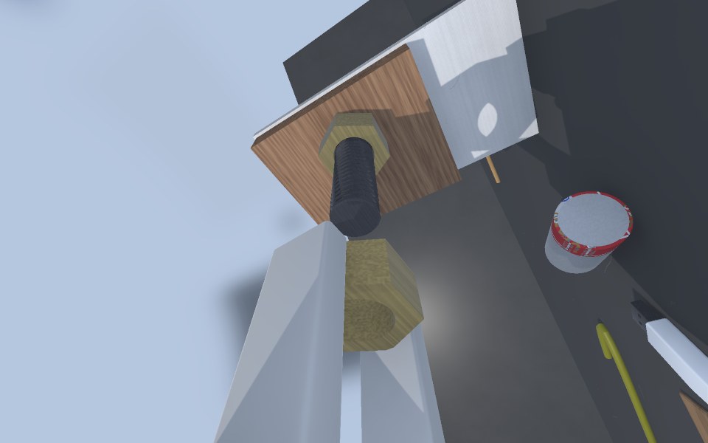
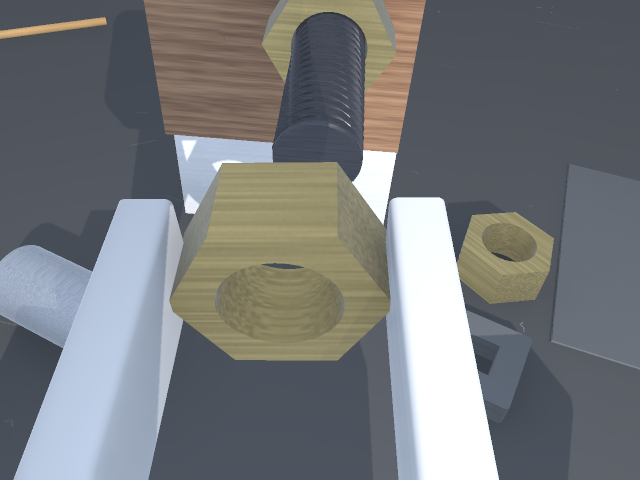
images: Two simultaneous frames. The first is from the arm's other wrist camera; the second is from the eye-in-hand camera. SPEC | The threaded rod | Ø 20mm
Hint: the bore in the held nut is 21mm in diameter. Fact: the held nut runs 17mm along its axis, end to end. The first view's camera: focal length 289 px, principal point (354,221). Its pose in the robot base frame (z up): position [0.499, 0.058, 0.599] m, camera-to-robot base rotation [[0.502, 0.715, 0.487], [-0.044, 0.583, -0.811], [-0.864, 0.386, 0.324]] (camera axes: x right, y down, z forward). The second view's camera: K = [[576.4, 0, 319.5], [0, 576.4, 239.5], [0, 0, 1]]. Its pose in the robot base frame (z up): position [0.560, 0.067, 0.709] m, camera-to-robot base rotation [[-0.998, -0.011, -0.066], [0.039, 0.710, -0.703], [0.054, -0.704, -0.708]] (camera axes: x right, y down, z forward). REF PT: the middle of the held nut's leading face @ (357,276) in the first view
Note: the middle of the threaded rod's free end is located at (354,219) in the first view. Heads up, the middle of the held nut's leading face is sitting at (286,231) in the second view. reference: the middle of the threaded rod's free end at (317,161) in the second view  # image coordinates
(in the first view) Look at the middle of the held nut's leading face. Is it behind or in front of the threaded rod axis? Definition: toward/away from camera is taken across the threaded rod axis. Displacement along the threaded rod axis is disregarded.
Behind
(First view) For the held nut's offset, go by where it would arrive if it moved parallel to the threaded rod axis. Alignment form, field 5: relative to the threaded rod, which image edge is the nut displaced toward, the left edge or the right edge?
Right edge
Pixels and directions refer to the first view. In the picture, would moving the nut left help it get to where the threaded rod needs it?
Yes
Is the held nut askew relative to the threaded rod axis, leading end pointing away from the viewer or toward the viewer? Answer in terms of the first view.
Away
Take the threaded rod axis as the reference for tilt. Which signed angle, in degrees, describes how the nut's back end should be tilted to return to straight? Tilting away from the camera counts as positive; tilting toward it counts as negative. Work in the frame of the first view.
+3°
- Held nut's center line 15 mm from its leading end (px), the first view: (358,315)
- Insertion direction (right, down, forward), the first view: [-0.01, -0.65, 0.76]
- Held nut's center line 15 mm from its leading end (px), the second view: (280,296)
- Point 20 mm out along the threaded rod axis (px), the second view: (310,226)
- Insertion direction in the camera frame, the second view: [0.06, -0.71, 0.71]
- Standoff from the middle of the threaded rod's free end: 23 mm
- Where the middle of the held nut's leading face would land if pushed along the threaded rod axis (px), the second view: (297,153)
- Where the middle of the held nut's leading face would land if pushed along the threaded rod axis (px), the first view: (356,228)
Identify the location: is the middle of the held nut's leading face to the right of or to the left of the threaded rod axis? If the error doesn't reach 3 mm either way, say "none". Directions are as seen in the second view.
Left
